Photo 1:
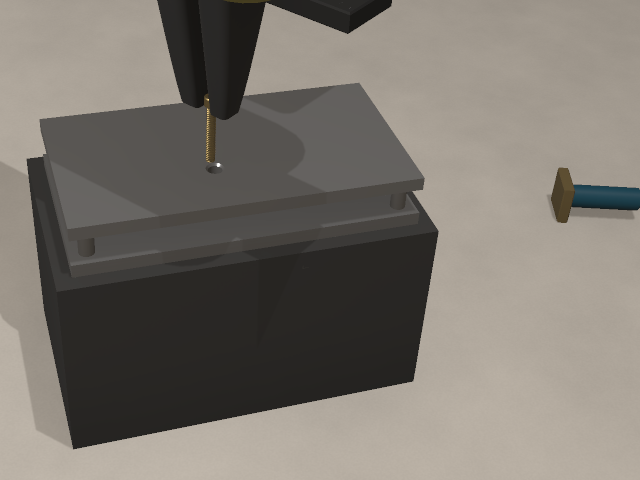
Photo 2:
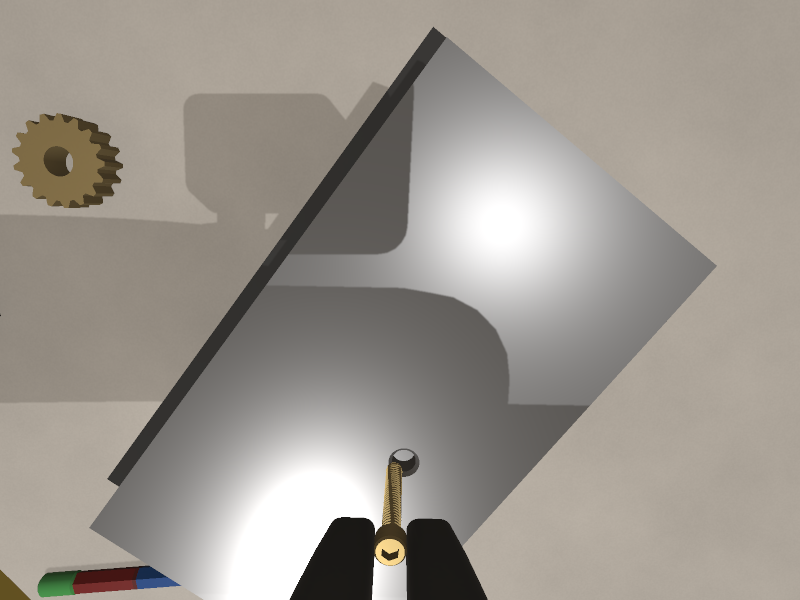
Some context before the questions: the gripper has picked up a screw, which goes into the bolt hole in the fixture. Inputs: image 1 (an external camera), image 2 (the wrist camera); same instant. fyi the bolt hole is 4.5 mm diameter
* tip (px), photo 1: [210, 160]
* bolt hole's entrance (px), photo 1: [215, 168]
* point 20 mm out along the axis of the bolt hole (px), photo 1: [215, 113]
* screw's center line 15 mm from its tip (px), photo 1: [211, 118]
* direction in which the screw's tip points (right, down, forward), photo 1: [-0.07, 0.81, 0.58]
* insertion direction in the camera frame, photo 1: [-0.07, 0.78, 0.62]
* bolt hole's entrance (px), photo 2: [403, 462]
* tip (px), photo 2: [394, 469]
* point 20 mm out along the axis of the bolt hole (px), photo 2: [405, 535]
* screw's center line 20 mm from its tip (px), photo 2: [390, 540]
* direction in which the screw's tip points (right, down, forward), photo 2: [0.02, -0.15, 0.99]
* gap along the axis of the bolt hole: 2.2 mm
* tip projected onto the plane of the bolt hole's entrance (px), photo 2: [394, 463]
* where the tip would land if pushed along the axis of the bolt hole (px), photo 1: [210, 166]
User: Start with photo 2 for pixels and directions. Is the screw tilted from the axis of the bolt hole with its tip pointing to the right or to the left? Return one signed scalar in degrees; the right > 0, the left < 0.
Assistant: 1
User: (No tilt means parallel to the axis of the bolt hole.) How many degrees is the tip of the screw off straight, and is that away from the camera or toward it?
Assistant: 3°, away from the camera
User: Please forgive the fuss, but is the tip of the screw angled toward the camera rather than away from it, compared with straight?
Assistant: No
